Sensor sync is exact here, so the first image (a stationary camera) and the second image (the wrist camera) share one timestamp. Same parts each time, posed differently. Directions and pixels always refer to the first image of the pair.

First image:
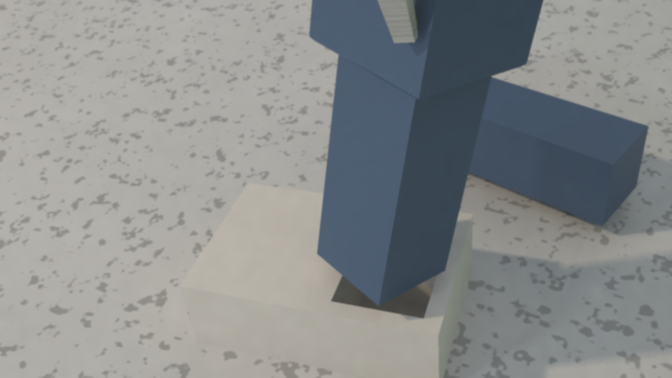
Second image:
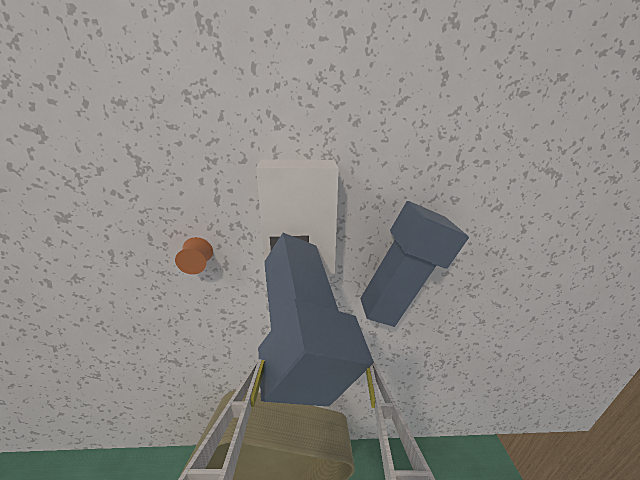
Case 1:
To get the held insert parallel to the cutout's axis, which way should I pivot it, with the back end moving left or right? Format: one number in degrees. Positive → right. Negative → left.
-11.2
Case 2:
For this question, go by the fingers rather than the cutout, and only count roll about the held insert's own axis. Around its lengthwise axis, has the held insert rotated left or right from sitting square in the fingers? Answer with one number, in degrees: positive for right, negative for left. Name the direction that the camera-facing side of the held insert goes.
-33.1
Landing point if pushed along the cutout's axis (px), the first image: (381, 273)
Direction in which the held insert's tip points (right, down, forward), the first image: [-0.10, 0.83, 0.55]
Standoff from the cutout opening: 5.2 mm

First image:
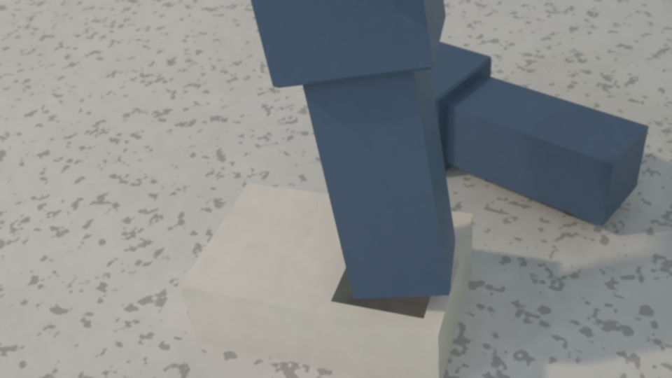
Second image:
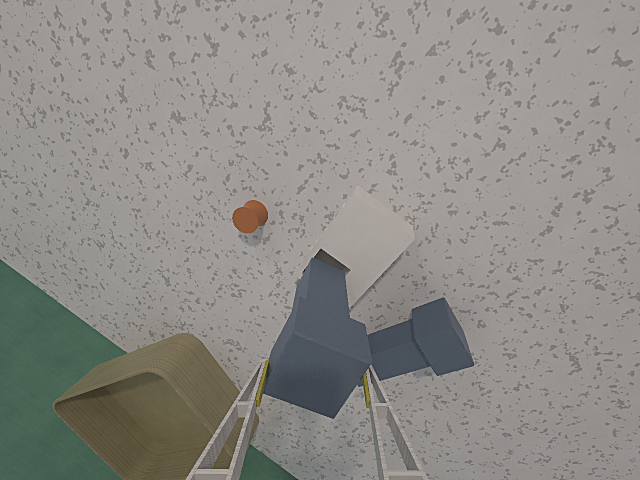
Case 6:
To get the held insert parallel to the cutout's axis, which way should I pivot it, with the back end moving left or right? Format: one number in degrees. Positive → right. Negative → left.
6.3
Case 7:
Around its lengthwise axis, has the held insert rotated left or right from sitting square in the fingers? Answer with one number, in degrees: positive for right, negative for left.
-25.4
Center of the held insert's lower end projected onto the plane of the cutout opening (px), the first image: (406, 278)
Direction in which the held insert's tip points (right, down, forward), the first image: [0.20, 0.87, 0.46]
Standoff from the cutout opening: 4.7 mm

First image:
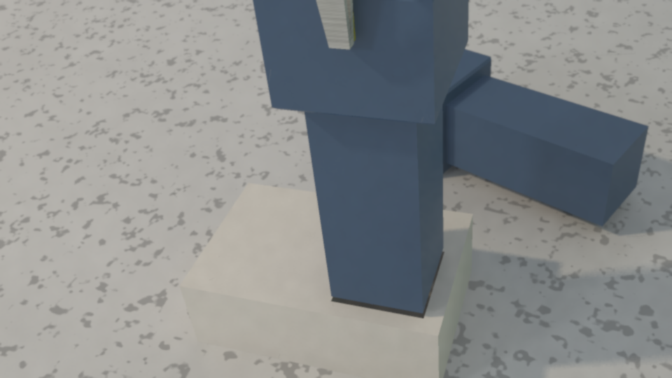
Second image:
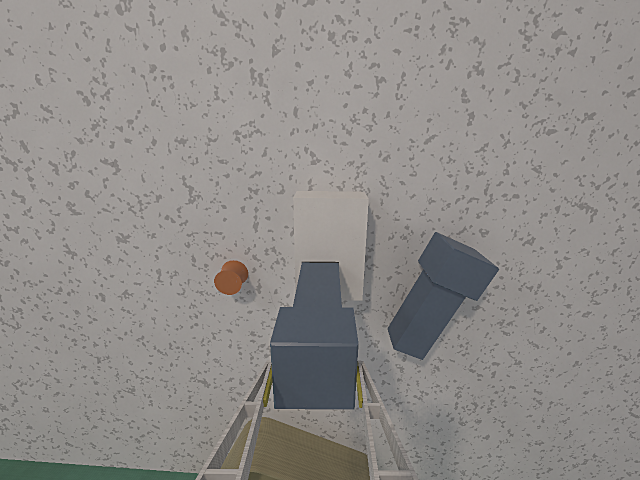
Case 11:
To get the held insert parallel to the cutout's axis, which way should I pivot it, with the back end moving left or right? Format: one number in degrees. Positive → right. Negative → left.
0.0
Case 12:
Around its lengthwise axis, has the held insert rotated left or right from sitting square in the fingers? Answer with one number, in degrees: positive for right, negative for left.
0.0
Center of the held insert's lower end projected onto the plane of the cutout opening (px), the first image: (389, 275)
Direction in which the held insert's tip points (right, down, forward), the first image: [0.10, 0.78, 0.62]
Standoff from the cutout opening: 1.9 mm

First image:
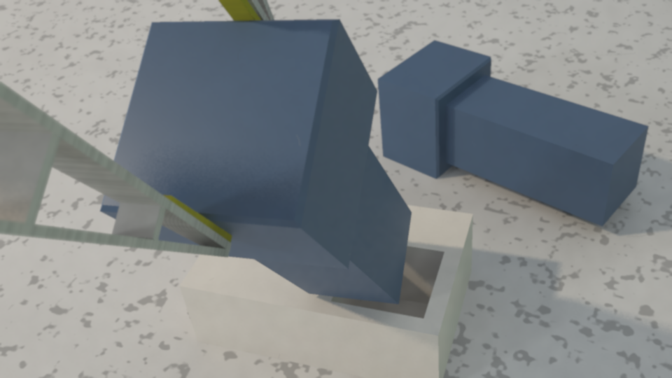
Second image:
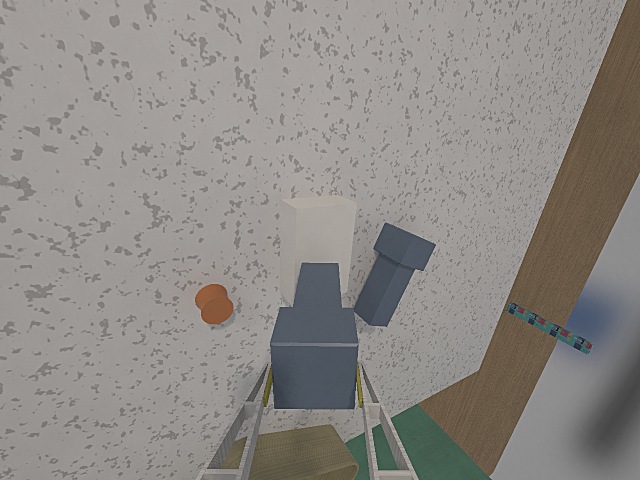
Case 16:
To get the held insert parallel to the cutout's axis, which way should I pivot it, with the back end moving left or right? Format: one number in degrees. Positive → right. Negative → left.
12.6
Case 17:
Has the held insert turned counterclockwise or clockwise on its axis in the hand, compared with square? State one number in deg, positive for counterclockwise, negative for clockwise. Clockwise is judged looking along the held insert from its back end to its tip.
0.0
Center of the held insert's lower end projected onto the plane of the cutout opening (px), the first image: (362, 276)
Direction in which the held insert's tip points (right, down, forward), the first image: [0.29, 0.33, 0.90]
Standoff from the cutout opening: 10.5 mm

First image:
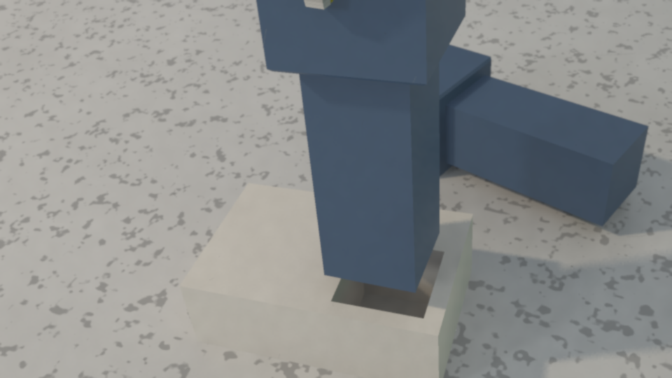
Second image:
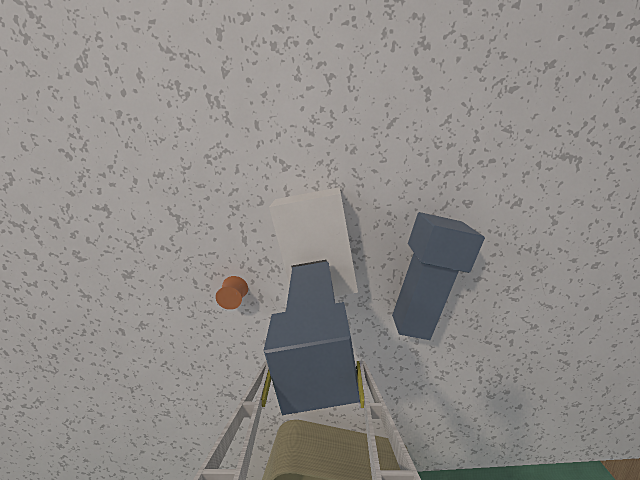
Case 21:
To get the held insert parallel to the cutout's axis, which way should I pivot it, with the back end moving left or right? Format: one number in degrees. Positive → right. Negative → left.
-0.7
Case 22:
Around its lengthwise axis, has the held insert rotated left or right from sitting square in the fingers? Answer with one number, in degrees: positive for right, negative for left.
9.8
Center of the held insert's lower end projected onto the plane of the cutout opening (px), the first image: (384, 271)
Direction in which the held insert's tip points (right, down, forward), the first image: [0.08, 0.81, 0.58]
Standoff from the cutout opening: 7.9 mm
